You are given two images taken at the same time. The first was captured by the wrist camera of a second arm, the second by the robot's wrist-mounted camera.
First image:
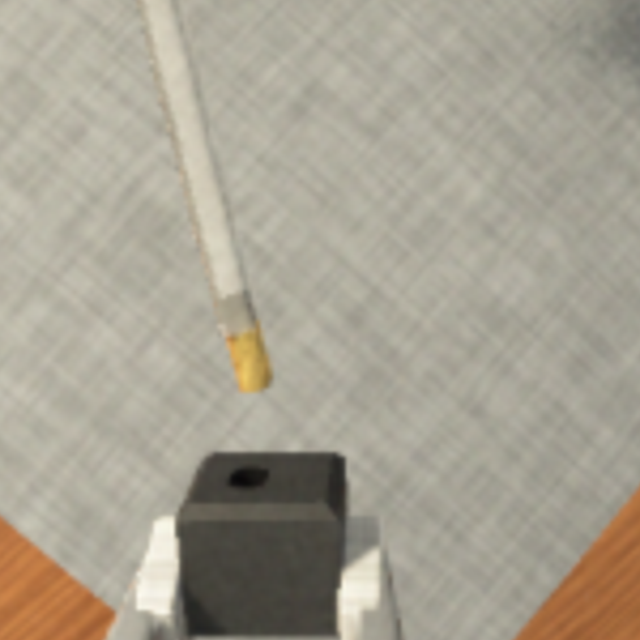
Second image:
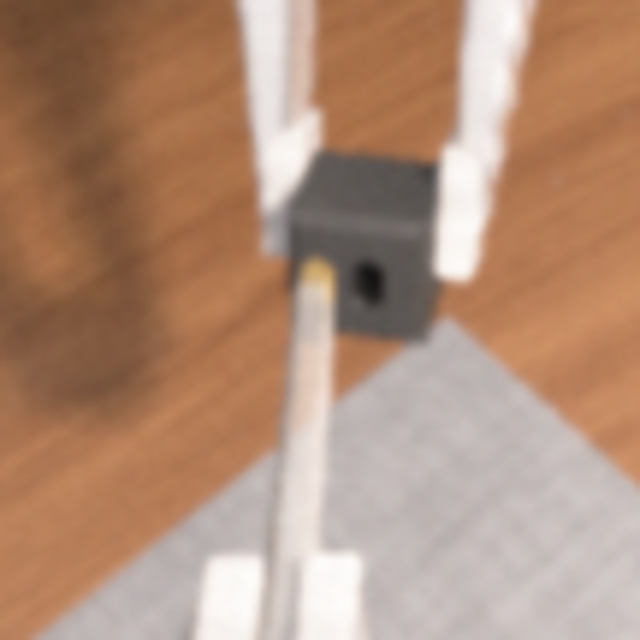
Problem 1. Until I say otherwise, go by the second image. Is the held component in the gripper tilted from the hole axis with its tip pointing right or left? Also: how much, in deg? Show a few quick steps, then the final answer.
Tip at [317, 282]
50 mm back along its center line: [296, 500]
If it were straight, that would be at [223, 517]
The difference has a component of 62.1 px right
At about 8.27 px/mm, that's 62.1 / 8.27 = 7.5 mm
Its back end leans asin(7.5 / 50) = 9° that way, so its tip points left
So: left, 9°
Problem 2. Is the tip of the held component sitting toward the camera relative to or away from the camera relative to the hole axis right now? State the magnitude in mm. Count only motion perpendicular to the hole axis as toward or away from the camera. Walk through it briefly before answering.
The second image: tip at [317, 282], hole at [368, 284]
The first image: tip at [256, 382], hole at [248, 477]
Let g be the gap along the axis, d the offset away from the second image's camera, and s the offset to the right in the second image
s ≈ -7.4 mm
In the second image it looks 2.3 mm out along the axis: 0.6 g + 0.8 d + 0.02 s = 2.3
In the first image it looks 12.3 mm out along the axis: 0.93 g + 0.33 d + 0.16 s = 12.3
Solving: g = 18.3 mm, d = -10.6 mm
So: toward, 10.6 mm
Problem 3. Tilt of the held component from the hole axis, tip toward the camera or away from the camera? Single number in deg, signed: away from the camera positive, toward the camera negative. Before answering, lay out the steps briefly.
If it were straight, the held component would be seen about 38° from end-on
It's seen about 31° from end-on
Its back end leans 38 - 31 = 7° toward the camera, so its tip points away from the camera
So: 7
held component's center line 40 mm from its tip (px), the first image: [180, 83]
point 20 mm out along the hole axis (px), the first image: [240, 345]
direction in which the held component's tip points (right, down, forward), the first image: [0.20, 0.87, 0.46]
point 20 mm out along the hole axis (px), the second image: [341, 360]
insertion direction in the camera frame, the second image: [0.17, -0.68, 0.71]
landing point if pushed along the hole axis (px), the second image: [345, 215]
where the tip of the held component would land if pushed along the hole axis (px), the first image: [264, 511]
